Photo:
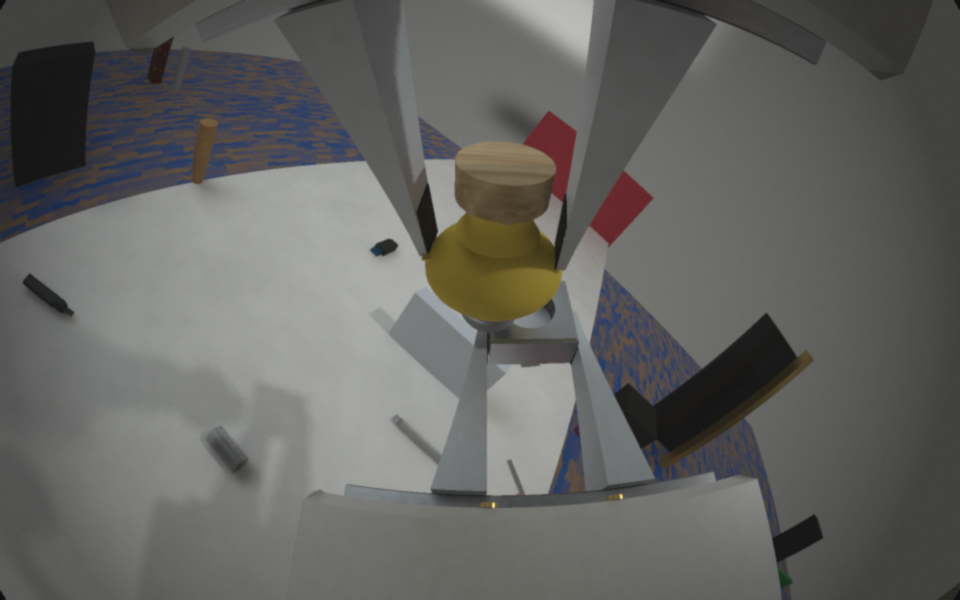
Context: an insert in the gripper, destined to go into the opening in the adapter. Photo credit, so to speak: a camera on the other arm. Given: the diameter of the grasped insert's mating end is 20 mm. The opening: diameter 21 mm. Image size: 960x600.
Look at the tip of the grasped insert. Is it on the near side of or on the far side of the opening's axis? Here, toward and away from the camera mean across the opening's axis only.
Near side
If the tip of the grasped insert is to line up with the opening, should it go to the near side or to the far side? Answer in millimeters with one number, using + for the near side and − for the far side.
-10.6
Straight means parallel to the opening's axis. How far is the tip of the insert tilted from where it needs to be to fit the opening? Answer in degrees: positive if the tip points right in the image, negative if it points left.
-1.8°
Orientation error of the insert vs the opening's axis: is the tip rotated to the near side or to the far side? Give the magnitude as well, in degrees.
1.2° to the near side
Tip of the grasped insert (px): x=488, y=312
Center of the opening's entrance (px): x=528, y=306
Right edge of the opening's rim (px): x=555, y=309
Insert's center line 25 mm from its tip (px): x=494, y=259
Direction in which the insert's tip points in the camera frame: [-0.06, 0.66, 0.75]
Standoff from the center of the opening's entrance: 6.2 mm
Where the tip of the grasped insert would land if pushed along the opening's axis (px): x=487, y=322
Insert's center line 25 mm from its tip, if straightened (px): x=492, y=260
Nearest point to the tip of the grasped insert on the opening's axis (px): x=530, y=295
